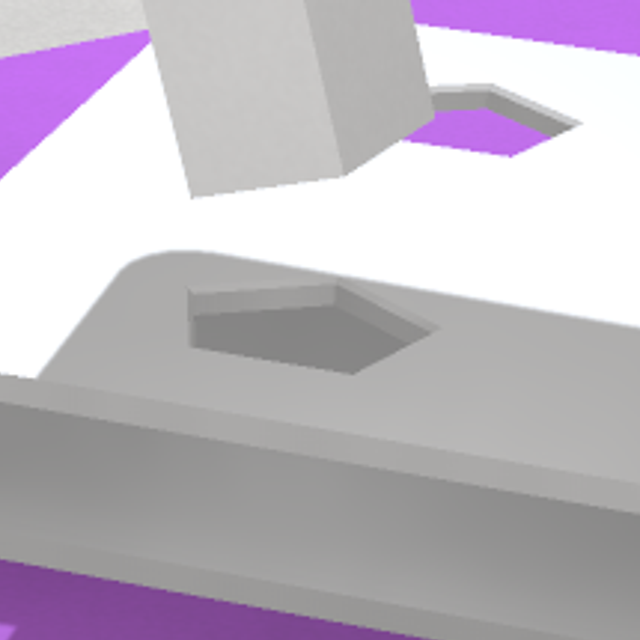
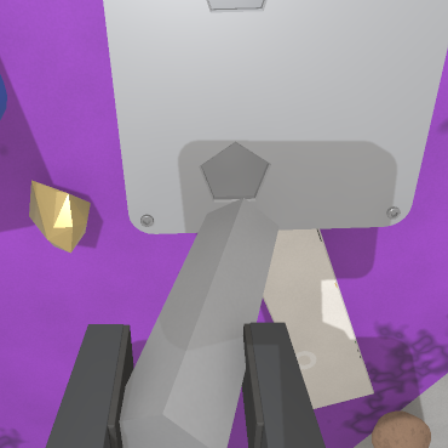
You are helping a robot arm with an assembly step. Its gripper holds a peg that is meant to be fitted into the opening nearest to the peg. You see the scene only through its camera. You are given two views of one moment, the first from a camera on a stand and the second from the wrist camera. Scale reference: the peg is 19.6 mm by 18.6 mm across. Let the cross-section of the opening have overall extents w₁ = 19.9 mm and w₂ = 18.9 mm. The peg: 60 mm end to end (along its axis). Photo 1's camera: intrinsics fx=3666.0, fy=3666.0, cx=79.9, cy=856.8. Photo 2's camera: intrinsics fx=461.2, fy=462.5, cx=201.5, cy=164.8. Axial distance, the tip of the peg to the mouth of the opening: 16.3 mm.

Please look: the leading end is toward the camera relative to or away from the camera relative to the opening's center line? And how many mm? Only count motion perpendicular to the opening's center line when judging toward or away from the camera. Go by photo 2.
away, 7.3 mm

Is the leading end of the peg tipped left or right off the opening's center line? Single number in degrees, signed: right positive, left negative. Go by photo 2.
18

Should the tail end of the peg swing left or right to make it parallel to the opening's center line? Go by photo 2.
right

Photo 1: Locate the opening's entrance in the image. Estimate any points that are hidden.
[301, 321]

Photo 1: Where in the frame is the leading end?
[300, 150]

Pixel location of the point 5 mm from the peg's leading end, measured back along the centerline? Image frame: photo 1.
[285, 85]

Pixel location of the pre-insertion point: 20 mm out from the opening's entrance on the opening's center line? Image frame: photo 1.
[322, 73]

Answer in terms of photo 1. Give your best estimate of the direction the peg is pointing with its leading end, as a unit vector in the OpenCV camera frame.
[0.25, 0.87, 0.42]

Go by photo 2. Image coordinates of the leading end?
[242, 229]

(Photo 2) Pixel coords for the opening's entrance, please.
[235, 175]

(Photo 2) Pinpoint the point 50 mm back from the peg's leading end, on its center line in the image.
[184, 396]

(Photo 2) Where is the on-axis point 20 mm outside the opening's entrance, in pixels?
[241, 214]

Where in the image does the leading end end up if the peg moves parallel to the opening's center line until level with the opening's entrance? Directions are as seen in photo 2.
[236, 196]

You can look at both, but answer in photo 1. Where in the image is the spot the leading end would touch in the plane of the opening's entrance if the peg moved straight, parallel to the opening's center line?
[283, 354]

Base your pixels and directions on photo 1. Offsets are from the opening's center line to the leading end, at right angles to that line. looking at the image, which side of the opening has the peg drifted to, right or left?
left
